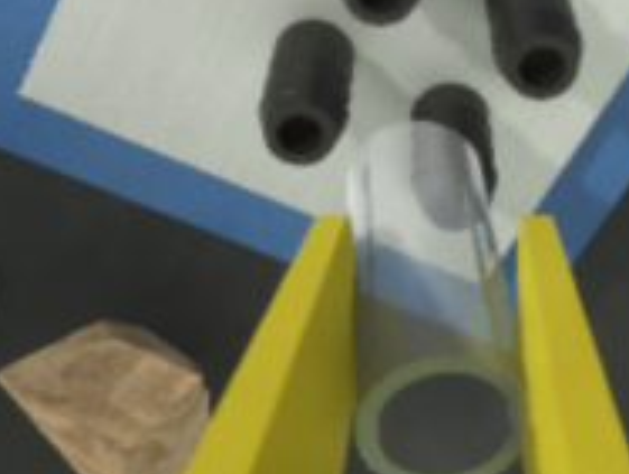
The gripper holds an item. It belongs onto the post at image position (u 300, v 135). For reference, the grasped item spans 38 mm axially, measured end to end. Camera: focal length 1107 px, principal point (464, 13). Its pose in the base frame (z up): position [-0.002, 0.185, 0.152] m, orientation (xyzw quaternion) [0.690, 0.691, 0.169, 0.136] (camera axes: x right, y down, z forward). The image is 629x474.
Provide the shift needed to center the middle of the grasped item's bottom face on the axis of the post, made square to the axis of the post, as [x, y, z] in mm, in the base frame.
[-1.0, -13.9, 0.0]

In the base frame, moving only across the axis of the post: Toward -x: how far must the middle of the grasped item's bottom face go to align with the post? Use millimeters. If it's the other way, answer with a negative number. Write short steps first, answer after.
Move to the right ≈ -13.9 mm, along [0.10, 1.00, 0.00]
Move further from the camera ≈ 0.4 mm, along [1.00, -0.10, 0.00]
x: -13.9 × 0.1 + 0.4 × 1.0 = -1.0 mm
Final answer: 1.0

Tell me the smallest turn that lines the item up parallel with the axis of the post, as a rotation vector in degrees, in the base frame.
[4, 0, 0]

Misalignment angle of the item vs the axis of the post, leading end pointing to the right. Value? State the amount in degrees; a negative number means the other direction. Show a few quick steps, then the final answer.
Leading end at (414, 177)
30 mm back along its center line: (436, 357)
If it were straight, that would be at (415, 358)
The difference has a component of 20.5 px to the right
At about 10.87 px/mm, that's 20.5 / 10.87 = 1.9 mm
Its tail end leans asin(1.9 / 30) = 4° that way, so its leading end points to the left
Final answer: -4

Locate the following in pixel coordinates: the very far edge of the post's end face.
(298, 166)

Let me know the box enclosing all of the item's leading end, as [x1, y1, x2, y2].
[348, 120, 479, 231]

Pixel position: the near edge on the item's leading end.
(420, 120)

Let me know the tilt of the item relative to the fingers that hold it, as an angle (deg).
17

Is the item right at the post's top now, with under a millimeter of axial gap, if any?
No

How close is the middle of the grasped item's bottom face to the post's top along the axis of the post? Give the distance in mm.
8.1 mm

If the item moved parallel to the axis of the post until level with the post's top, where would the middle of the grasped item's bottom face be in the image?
(414, 140)

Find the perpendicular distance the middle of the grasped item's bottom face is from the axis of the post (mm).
13.9
